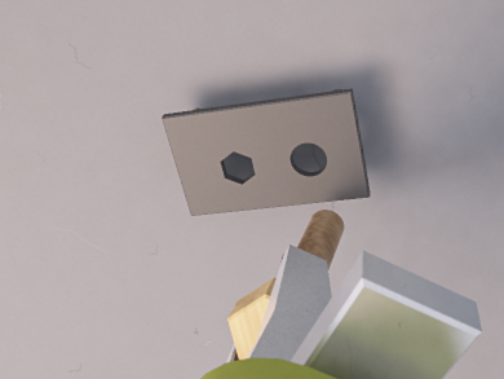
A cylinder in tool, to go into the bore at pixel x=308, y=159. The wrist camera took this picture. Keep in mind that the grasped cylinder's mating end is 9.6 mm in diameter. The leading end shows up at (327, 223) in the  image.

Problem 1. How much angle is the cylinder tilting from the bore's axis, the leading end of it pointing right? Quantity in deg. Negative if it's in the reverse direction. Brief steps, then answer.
Leading end at (327, 223)
10 mm back along its center line: (319, 242)
If it were straight, that would be at (323, 243)
The difference has a component of 4.2 px left
At about 3.86 px/mm, that's 4.2 / 3.86 = 1.1 mm
Its tail end leans asin(1.1 / 10) = 6° that way, so its leading end points right
Final answer: +6

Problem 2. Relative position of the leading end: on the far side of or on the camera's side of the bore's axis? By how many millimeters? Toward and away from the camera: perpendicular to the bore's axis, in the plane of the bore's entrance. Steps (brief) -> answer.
Leading end at (327, 223), bore at (308, 159)
Gap along the axis ≈ 7.1 mm
Pushed straight in, it lands at (330, 210)
Its miss has a component of 43.8 px away from the camera
Scale that way ≈ 3.16 px/mm
Offset = 43.8 / 3.16 = 13.9 mm
Final answer: Far side, 13.9 mm

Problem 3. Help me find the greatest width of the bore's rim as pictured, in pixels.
37 px

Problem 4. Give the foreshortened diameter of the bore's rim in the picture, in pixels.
33 px

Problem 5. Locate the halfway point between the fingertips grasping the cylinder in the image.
(281, 296)

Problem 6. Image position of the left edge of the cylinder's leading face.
(314, 219)

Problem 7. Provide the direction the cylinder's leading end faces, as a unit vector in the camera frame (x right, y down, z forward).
[0.22, -0.39, 0.89]
